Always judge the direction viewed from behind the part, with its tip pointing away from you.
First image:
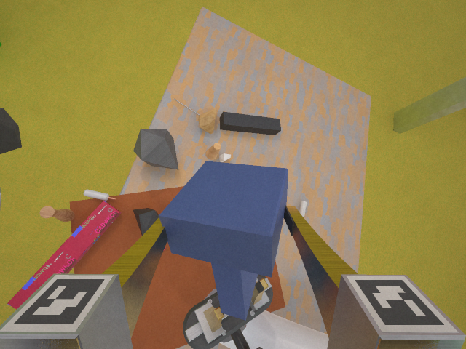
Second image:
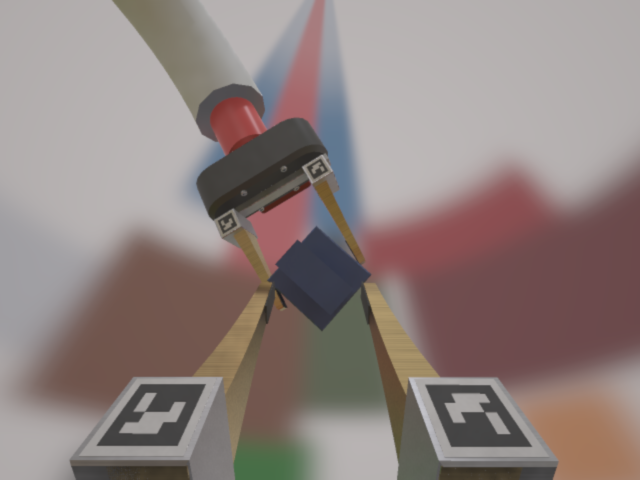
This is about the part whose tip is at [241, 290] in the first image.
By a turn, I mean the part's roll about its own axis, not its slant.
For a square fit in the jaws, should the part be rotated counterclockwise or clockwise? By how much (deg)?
18 deg counterclockwise

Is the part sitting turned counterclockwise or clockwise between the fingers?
clockwise
